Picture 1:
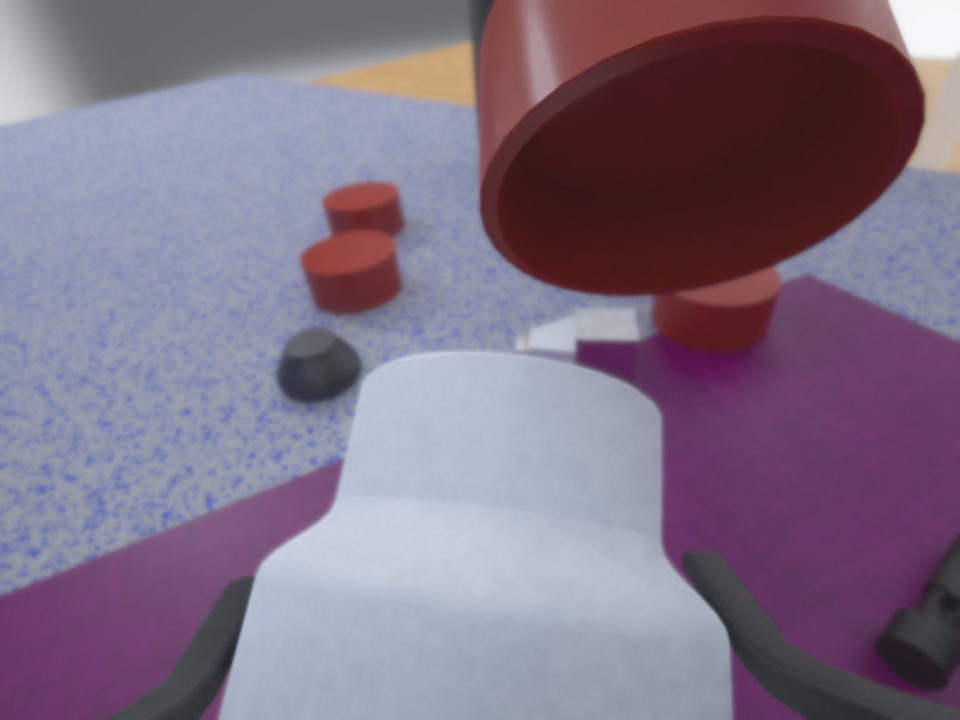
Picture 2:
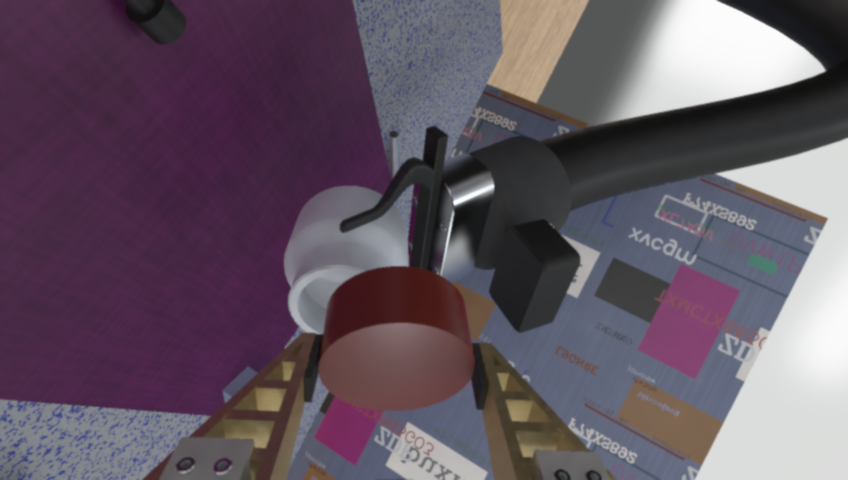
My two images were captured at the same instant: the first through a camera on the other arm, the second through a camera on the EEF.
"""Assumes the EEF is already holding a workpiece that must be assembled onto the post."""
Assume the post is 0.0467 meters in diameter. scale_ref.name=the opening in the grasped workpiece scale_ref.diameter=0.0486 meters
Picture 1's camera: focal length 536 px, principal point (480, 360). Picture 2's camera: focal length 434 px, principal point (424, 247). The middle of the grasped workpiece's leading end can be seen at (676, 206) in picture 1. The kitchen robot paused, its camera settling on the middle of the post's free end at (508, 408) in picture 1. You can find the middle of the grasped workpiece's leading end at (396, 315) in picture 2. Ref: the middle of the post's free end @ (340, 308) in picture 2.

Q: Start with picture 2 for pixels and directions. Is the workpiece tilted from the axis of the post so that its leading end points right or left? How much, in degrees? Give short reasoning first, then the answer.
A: Leading end at (396, 315)
20 mm back along its center line: (397, 359)
If it were straight, that would be at (396, 354)
The difference has a component of 1.6 px right
At about 2.86 px/mm, that's 1.6 / 2.86 = 0.6 mm
Its back end leans asin(0.6 / 20) = 2° that way, so its leading end points left
Final answer: left, 2°
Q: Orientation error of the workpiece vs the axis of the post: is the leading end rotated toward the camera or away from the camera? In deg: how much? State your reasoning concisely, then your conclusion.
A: If it were straight, the workpiece would be seen about 43° from end-on
It's seen about 50° from end-on
Its back end leans 50 - 43 = 7° away from the camera, so its leading end points toward the camera
Final answer: toward, 7°
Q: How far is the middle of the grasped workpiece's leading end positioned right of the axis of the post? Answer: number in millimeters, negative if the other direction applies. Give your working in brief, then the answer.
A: Leading end at (396, 315), post at (340, 308)
Gap along the axis ≈ 23.6 mm
Pushed straight on, it lands at (396, 277)
Its miss has a component of 53.0 px right
Scale that way ≈ 2.29 px/mm
Offset = 53.0 / 2.29 = 23.1 mm
Final answer: 23.1
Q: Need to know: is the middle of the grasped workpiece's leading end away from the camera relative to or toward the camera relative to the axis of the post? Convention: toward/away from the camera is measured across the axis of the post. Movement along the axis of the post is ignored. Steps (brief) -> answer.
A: Picture 2: leading end at (396, 315), post at (340, 308)
Picture 1: leading end at (676, 206), post at (508, 408)
Let g be the gap along the axis, d the offset away from picture 2's camera, and s the offset to the right in picture 2
s ≈ 23.1 mm
In picture 2 it looks -0.1 mm out along the axis: 0.68 g + 0.73 d - 0.06 s = -0.1
In picture 1 it looks 29.5 mm out along the axis: 0.96 g - 0.01 d + 0.3 s = 29.5
Solving: g = 23.3 mm, d = -19.9 mm
Final answer: toward
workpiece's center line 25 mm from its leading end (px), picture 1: (654, 68)
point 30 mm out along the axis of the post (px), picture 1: (526, 250)
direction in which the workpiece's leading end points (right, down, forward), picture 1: [0.00, 0.93, -0.36]
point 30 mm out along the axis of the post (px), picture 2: (332, 359)
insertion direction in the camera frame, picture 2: [-0.05, -0.56, 0.83]
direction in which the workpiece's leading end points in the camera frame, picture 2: [-0.06, -0.66, 0.75]
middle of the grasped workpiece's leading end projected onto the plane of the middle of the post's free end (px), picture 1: (678, 368)
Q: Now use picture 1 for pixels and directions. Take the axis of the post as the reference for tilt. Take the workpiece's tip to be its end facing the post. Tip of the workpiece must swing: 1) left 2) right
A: 1
